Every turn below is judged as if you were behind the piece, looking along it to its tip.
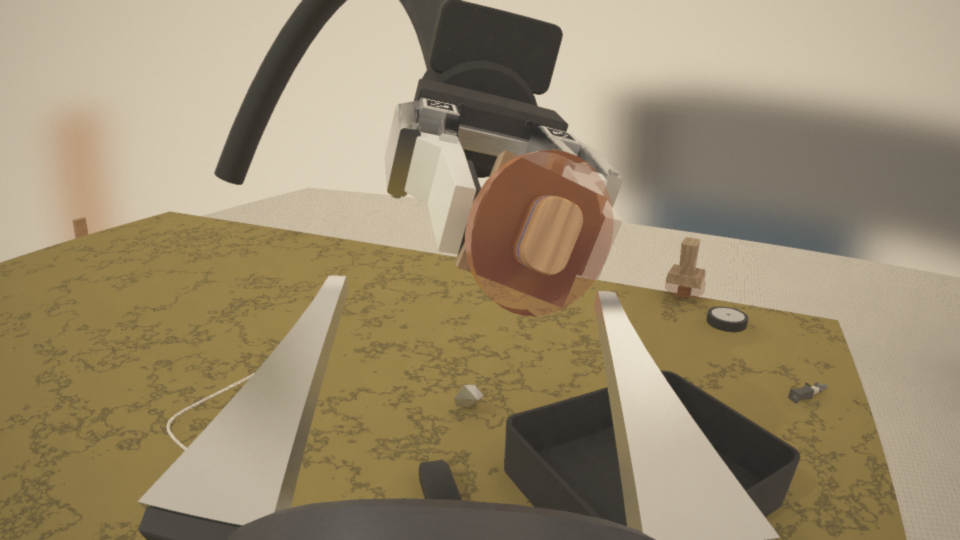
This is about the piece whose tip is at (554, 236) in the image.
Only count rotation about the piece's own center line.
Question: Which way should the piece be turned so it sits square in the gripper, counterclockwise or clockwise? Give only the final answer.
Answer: Clockwise
